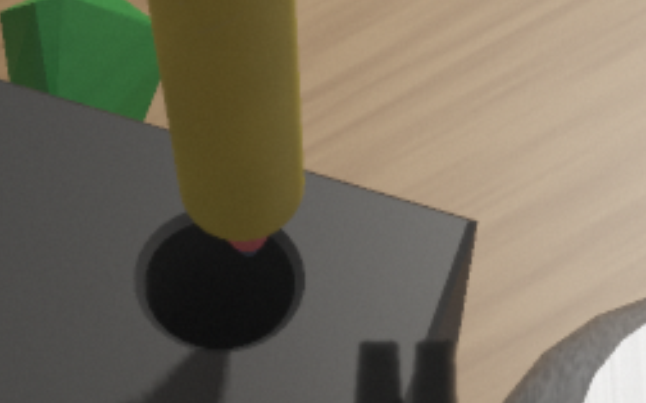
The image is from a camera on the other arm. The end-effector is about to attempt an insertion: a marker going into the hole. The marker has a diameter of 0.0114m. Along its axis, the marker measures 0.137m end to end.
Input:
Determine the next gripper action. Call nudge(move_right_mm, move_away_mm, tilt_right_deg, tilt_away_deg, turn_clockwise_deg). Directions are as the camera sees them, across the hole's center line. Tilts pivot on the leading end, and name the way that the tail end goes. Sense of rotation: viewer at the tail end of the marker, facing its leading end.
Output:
nudge(-2.9, 0.8, 3, 8, 0)

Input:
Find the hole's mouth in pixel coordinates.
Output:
(219, 278)

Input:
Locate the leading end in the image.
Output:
(249, 251)

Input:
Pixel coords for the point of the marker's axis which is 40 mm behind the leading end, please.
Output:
(226, 42)

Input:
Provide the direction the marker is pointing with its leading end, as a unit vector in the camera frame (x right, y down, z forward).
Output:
[0.01, 0.26, 0.96]

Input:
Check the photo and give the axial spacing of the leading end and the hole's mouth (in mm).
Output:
6.2 mm

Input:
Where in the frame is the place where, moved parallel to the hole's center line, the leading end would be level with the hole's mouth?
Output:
(249, 285)

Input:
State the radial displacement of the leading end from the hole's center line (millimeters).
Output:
3.1 mm
